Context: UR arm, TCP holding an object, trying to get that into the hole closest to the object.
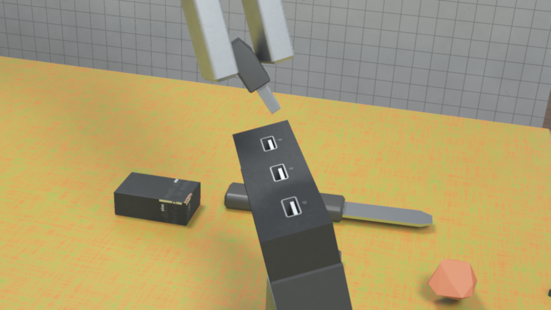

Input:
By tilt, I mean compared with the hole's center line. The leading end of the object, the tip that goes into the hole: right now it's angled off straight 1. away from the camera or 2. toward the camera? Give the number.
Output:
2
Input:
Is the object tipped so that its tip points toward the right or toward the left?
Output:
Its tip points toward the right.
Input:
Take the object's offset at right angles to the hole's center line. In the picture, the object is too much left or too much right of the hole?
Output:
Too much right
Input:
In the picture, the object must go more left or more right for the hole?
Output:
More left
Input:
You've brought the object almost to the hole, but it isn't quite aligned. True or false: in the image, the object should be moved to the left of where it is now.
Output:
True
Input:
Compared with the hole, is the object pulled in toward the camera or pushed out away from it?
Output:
Pulled in
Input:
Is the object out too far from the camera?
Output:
No
